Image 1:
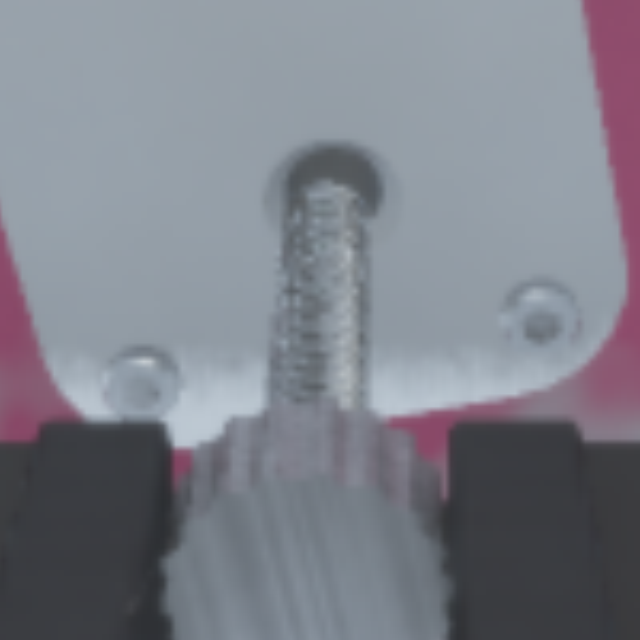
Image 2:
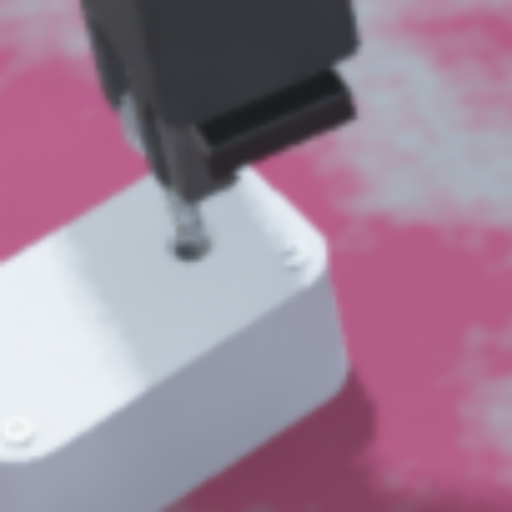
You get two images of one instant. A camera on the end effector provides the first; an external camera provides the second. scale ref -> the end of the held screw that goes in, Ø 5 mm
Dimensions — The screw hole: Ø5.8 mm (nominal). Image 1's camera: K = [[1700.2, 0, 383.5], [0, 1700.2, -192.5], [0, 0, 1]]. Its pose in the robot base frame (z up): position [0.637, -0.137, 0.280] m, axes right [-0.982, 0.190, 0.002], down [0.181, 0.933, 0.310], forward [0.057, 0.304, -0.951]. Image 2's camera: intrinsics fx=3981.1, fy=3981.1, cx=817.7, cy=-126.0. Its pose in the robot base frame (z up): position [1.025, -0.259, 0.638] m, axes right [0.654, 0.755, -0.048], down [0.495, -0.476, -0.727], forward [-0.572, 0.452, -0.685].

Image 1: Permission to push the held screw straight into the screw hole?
Yes. It's lined up and straight, so push it straight in.
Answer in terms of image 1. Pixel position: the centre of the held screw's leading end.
(326,218)
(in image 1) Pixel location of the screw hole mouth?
(333,202)
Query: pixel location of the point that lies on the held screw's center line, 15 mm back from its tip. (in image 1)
(317,388)
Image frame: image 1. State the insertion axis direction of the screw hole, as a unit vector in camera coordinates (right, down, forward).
[0.00, -0.31, 0.95]
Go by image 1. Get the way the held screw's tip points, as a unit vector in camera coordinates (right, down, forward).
[0.00, -0.31, 0.95]
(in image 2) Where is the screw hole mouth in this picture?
(192,242)
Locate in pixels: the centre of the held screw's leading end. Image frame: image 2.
(190,235)
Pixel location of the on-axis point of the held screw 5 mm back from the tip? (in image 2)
(185,213)
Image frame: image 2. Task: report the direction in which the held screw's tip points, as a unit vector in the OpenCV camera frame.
[0.05, 0.73, 0.68]
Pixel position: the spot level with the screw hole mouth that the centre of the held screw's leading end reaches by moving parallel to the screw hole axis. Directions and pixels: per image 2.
(192,244)
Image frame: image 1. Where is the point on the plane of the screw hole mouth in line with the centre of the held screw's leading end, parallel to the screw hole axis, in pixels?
(327,200)
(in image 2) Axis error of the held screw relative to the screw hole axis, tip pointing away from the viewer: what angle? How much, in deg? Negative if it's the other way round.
0
